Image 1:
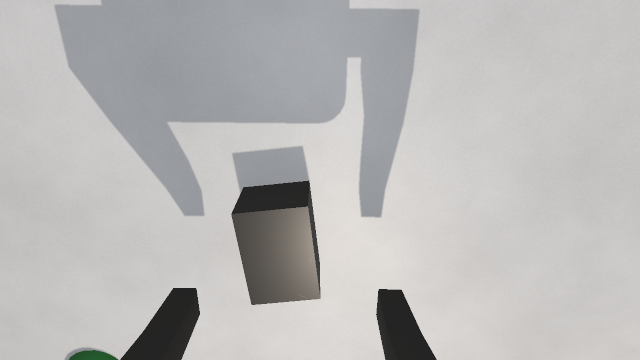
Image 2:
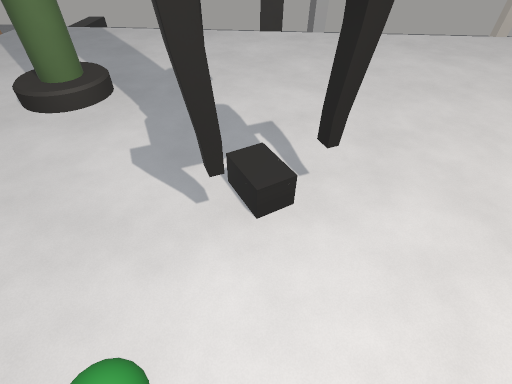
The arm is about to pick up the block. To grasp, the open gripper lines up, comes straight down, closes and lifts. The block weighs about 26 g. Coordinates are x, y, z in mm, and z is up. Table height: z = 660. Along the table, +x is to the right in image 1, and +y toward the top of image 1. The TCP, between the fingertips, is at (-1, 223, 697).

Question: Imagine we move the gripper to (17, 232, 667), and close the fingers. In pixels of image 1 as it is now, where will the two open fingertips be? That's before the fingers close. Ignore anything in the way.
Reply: (257, 236) and (409, 237)

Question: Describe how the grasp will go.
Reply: A finger hits the block on the way in.
